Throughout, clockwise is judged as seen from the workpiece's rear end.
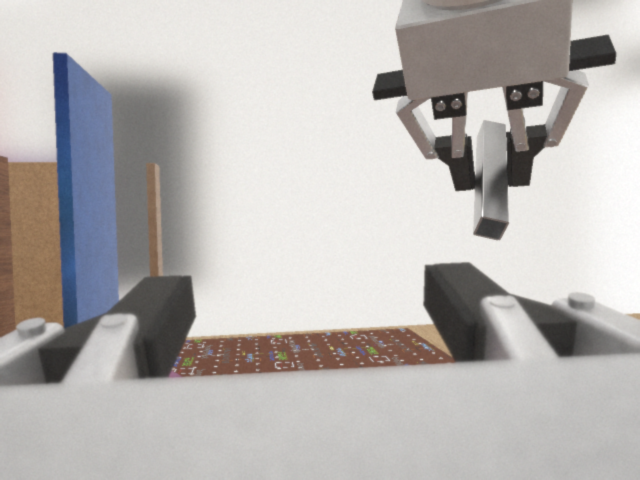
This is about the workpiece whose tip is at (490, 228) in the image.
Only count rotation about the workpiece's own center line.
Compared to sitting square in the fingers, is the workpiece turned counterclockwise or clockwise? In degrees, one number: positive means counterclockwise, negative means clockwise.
21
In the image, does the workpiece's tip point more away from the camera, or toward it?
Toward
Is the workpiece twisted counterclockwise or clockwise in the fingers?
Counterclockwise
